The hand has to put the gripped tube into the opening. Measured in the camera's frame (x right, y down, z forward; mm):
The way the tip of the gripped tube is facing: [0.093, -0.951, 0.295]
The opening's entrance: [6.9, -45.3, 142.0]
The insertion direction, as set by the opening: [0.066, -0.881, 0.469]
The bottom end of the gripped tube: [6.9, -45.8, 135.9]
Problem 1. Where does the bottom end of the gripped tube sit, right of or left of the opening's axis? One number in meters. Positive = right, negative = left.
0.0002
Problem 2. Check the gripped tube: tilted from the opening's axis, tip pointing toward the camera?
yes
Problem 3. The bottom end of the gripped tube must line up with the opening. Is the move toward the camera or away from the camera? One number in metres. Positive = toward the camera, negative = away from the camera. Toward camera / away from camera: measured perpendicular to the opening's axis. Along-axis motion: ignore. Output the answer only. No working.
-0.0056
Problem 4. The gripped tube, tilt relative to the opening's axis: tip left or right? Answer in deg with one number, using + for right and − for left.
1.6
